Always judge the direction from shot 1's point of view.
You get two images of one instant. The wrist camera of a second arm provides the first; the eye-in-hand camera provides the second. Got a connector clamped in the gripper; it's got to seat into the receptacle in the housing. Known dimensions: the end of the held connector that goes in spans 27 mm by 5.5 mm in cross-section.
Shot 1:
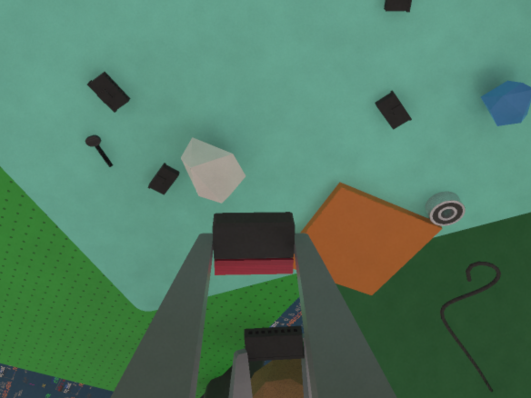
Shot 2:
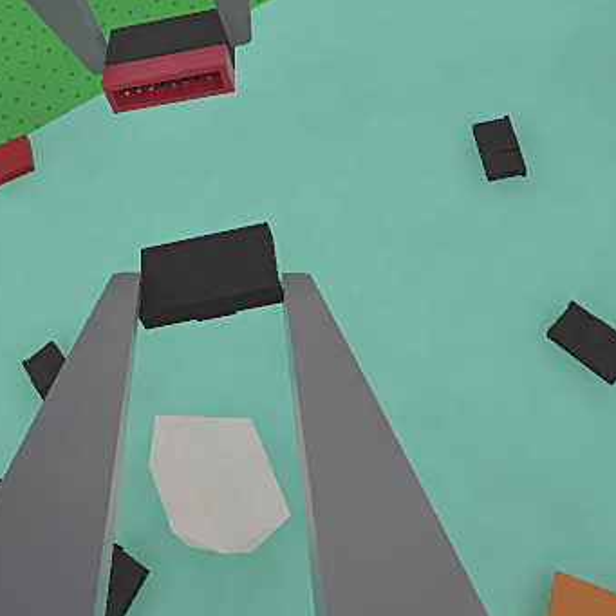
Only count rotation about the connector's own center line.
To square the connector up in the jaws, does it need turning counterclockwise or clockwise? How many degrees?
16 degrees counterclockwise
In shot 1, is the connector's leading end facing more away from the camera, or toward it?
toward
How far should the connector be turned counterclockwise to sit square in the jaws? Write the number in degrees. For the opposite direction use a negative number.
16
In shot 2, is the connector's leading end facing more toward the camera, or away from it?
away
